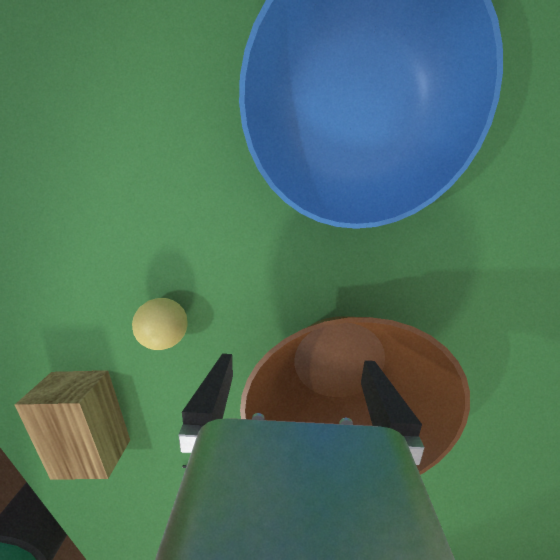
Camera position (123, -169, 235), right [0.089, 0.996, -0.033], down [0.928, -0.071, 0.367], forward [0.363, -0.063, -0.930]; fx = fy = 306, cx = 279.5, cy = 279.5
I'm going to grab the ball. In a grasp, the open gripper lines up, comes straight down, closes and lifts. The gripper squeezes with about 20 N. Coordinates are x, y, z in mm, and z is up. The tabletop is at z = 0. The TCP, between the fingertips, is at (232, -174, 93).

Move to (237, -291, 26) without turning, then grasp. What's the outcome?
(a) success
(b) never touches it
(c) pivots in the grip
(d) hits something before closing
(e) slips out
a
